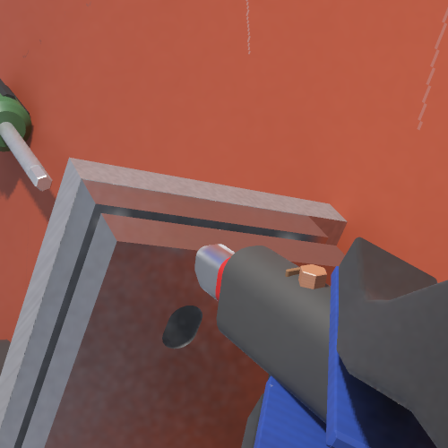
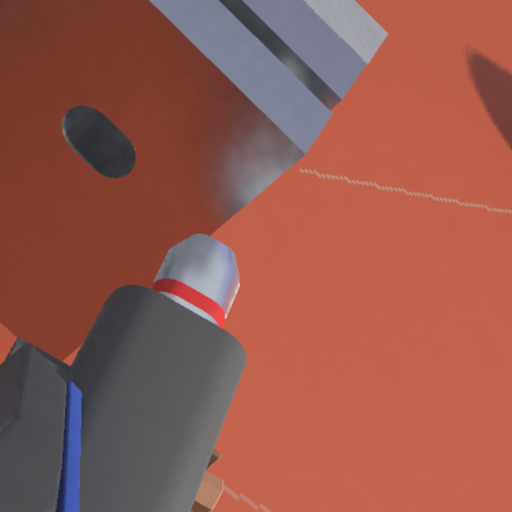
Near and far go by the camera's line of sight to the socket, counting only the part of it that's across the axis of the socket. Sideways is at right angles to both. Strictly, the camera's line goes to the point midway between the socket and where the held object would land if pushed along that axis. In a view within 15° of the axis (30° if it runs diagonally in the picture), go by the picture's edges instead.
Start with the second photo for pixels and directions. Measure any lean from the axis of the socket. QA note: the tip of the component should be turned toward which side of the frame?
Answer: Right
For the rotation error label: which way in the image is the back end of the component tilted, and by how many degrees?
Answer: Right, 9°
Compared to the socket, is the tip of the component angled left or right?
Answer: Left.
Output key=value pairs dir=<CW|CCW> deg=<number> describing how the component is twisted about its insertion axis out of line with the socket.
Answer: dir=CCW deg=10
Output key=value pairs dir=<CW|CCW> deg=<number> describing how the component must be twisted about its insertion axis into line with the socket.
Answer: dir=CW deg=10
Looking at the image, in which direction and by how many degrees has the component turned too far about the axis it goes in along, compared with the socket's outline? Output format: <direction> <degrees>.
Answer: counterclockwise 10
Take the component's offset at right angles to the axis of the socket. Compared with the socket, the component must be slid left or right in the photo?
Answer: Left
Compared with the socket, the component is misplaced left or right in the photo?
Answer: Right
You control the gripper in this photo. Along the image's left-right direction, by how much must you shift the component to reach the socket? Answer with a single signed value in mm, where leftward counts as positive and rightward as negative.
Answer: +15 mm
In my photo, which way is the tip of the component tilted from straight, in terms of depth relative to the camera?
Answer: Toward the camera
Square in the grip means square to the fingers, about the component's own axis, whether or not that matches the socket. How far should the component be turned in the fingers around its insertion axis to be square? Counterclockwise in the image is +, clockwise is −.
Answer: -18°
